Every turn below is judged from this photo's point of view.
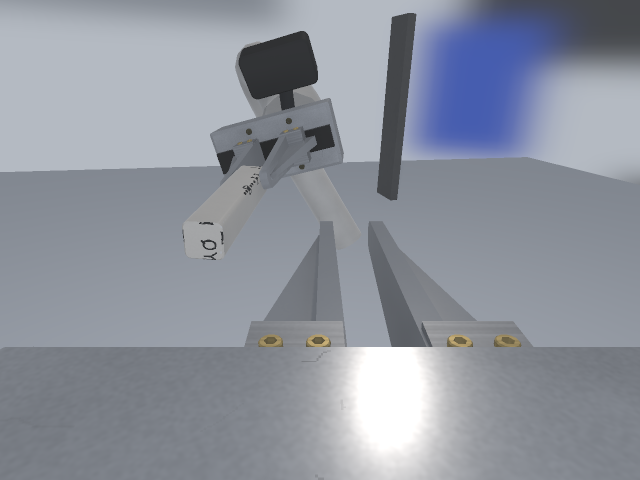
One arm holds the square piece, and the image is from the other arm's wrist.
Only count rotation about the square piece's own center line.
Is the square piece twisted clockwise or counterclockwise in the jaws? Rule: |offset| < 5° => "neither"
Clockwise
